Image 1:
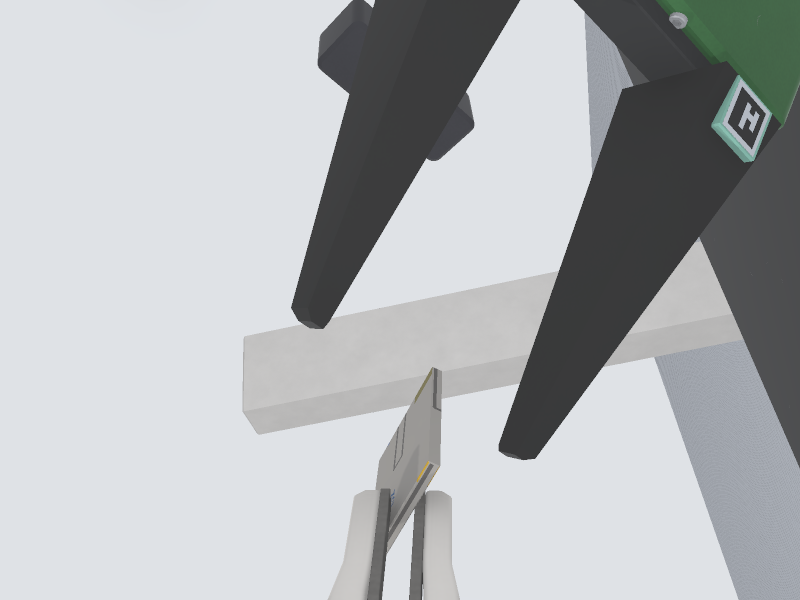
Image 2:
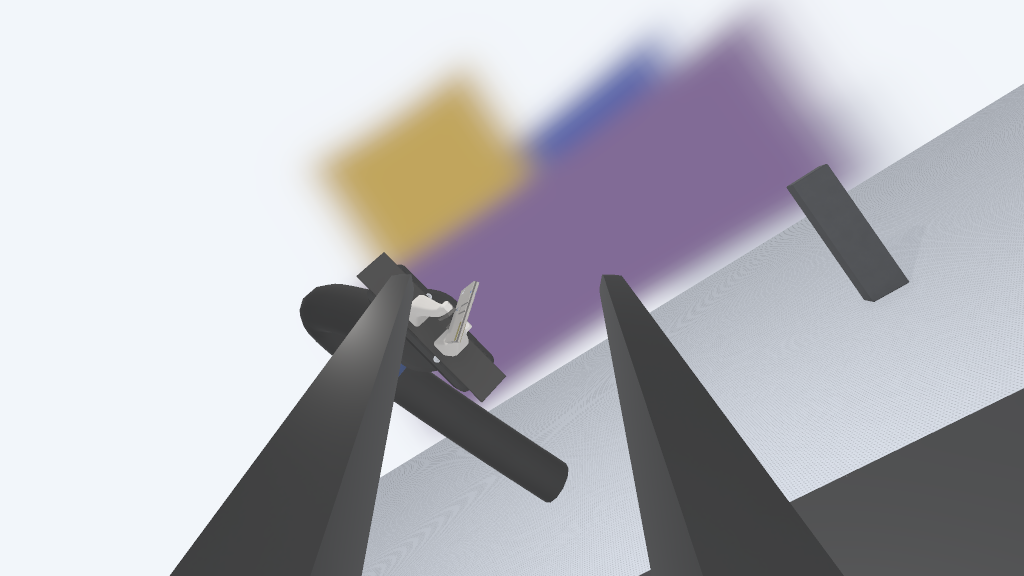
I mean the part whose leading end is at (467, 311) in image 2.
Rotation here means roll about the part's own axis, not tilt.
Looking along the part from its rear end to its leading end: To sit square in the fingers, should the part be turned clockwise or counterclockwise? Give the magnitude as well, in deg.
27° counterclockwise
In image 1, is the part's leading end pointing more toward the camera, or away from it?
away
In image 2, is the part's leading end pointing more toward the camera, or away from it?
toward
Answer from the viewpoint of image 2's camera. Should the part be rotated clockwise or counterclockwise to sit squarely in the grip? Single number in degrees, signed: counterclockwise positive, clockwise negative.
-27
